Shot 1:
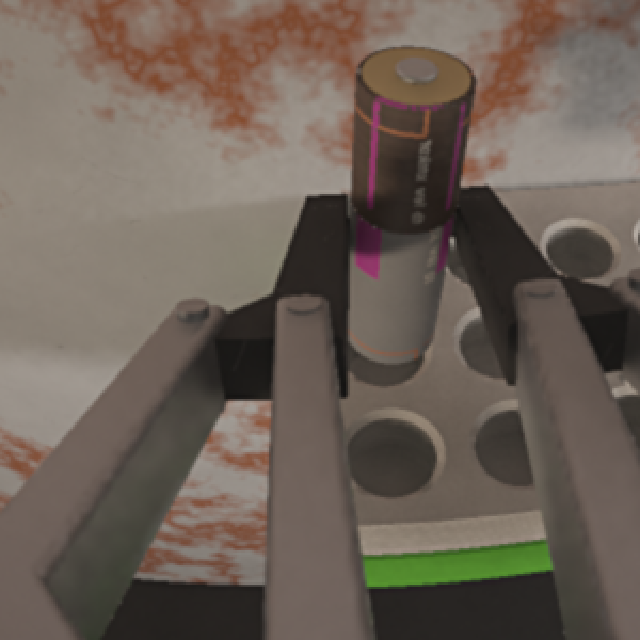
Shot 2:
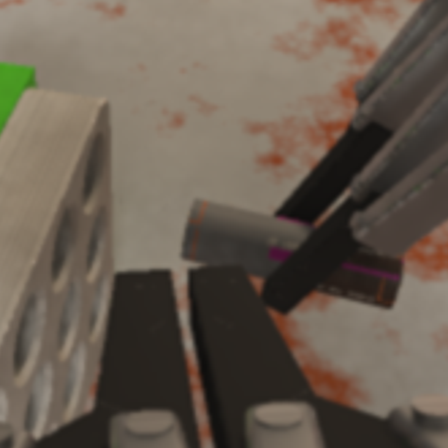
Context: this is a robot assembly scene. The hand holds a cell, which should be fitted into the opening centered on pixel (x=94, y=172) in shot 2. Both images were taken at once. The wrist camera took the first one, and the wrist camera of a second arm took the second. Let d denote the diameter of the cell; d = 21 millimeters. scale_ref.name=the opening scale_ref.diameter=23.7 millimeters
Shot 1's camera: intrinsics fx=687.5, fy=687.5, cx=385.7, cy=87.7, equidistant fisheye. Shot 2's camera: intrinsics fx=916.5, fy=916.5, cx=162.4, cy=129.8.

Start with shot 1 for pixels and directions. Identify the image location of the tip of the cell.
x=390, y=328
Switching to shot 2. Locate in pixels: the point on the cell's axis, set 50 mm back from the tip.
x=336, y=263
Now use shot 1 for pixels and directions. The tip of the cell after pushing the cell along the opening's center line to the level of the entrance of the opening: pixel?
x=388, y=394
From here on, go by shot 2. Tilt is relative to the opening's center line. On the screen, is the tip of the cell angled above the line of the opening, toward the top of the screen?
Yes
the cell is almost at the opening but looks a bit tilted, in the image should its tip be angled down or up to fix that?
its tip should be angled down.
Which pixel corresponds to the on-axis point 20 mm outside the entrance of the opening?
x=154, y=182
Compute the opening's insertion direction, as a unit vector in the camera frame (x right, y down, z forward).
[-0.98, -0.14, 0.14]
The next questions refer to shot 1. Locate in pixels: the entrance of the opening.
x=391, y=454
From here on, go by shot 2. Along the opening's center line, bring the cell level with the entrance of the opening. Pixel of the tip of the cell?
x=95, y=213
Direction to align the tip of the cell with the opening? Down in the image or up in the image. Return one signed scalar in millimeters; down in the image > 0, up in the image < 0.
-13
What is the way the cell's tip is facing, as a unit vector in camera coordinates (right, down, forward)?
[-0.97, -0.21, 0.15]
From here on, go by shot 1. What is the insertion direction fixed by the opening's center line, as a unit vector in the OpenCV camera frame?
[-0.01, 0.82, 0.58]
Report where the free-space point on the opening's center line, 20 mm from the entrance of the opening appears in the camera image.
x=393, y=420
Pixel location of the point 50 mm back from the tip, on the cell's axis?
x=407, y=165
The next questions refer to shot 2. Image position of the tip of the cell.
x=188, y=228
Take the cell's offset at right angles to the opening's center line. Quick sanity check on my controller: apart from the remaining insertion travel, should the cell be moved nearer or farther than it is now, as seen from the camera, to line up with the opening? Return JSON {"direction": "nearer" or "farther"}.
{"direction": "nearer"}
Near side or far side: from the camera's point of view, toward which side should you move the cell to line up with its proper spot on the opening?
Near side
